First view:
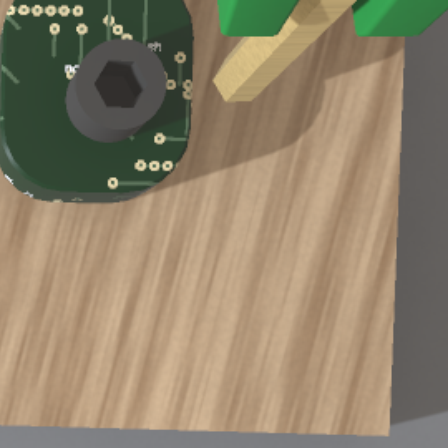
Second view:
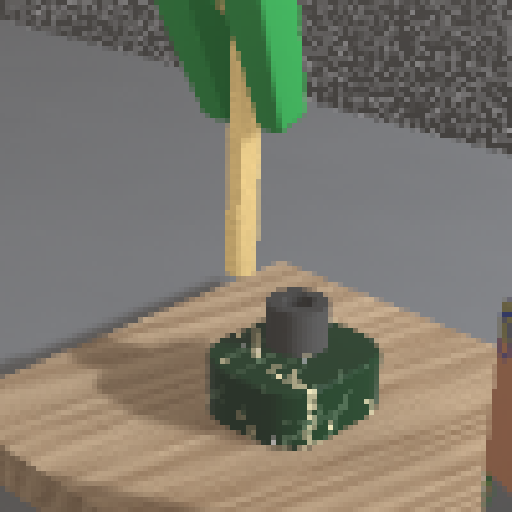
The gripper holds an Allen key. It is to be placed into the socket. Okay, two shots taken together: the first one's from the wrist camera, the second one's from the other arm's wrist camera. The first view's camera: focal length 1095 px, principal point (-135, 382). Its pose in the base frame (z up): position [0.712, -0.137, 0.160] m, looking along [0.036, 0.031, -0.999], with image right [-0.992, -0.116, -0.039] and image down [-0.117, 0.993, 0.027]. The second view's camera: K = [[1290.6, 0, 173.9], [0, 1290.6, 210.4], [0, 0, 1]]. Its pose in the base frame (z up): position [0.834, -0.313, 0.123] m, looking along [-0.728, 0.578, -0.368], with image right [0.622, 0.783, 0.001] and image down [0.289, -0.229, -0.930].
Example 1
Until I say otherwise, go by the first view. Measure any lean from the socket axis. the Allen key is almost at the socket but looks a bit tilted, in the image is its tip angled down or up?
its tip is angled down.
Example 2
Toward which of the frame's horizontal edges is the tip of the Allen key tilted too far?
Toward the bottom edge
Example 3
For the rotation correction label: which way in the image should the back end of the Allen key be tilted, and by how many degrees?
Right, 2°
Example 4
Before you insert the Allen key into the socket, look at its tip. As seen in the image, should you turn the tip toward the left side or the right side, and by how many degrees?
The left side, 2 degrees
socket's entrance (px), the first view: (120, 84)
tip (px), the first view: (237, 80)
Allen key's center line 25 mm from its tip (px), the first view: (304, 8)
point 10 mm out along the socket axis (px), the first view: (138, 62)
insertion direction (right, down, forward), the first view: [0.04, -0.03, 1.00]
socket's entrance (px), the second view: (298, 300)
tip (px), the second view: (240, 271)
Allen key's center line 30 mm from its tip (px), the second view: (246, 113)
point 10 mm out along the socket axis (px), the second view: (300, 247)
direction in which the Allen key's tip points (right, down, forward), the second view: [-0.01, 0.91, 0.41]
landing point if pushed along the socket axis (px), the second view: (240, 277)
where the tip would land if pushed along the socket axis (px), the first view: (234, 83)
